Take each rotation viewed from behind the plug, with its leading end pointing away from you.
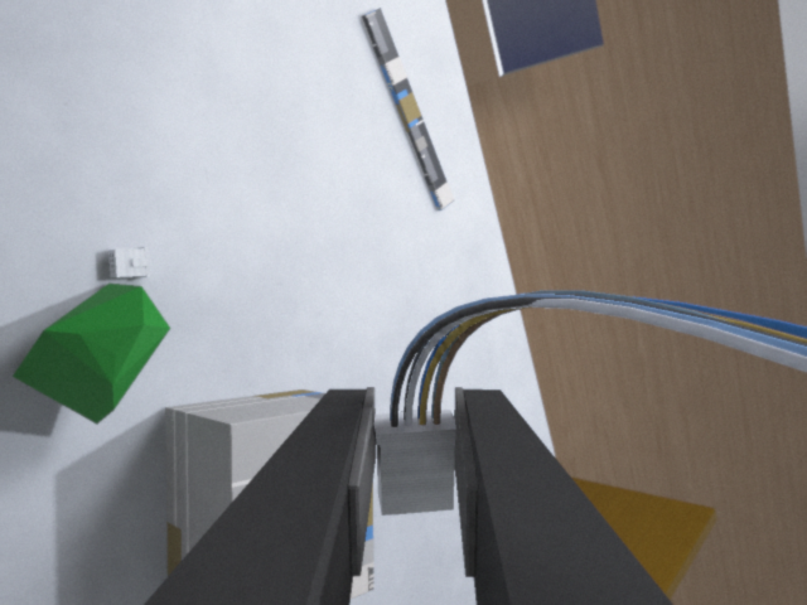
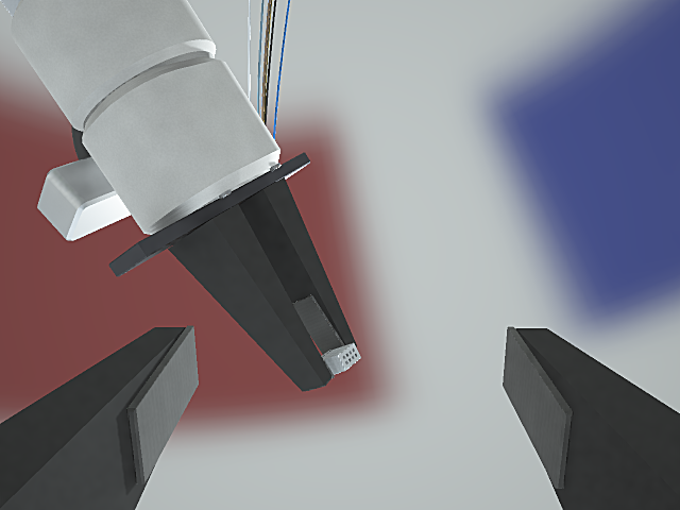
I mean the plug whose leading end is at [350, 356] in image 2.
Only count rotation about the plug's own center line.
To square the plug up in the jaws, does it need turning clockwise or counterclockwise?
Clockwise
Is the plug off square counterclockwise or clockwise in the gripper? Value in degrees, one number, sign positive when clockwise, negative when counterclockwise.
-9
